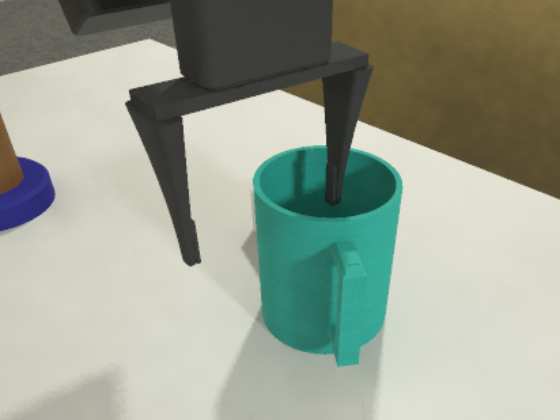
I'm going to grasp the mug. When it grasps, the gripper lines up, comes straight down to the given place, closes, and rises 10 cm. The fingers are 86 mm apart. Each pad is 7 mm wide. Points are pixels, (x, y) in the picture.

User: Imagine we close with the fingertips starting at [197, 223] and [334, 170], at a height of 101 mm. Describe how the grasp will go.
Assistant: The fingers miss it, and close on air.
